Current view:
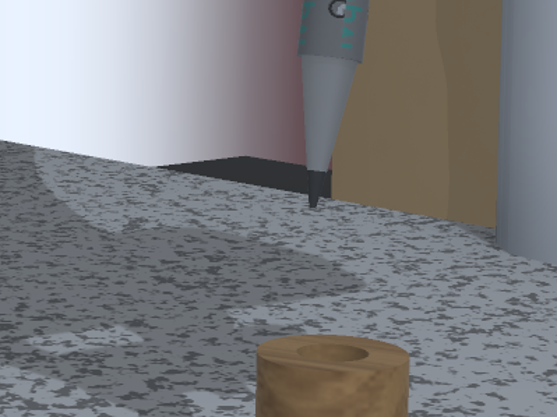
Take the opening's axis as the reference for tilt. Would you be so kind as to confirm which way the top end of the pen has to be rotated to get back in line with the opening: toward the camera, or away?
Toward
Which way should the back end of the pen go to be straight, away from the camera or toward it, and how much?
Toward the camera, 10 degrees.
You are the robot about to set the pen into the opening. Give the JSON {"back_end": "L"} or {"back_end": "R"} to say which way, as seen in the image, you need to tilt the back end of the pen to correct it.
{"back_end": "L"}
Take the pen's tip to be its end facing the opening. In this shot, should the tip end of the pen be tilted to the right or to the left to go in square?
It should be tilted to the right.
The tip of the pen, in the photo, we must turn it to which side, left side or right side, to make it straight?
right
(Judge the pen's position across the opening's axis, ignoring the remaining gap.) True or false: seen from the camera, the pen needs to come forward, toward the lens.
True
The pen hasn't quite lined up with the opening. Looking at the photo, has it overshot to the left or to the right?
It has overshot to the left.
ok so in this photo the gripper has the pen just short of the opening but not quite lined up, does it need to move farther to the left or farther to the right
farther to the right
